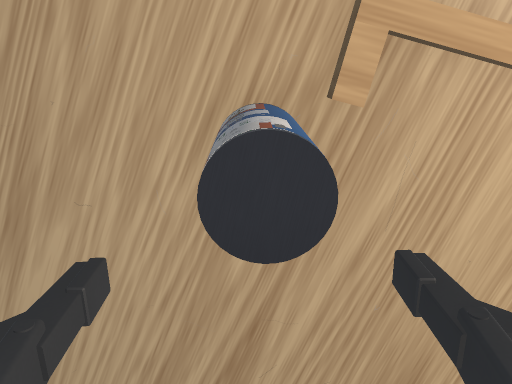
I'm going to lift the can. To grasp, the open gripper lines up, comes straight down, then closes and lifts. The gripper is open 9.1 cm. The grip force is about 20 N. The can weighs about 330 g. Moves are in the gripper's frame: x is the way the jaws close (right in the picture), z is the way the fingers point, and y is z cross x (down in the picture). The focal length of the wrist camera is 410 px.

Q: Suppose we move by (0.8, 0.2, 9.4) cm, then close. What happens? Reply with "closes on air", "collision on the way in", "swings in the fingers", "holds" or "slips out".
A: holds

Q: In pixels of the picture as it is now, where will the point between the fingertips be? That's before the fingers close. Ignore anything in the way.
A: (264, 188)

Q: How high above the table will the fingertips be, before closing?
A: 9.1 cm
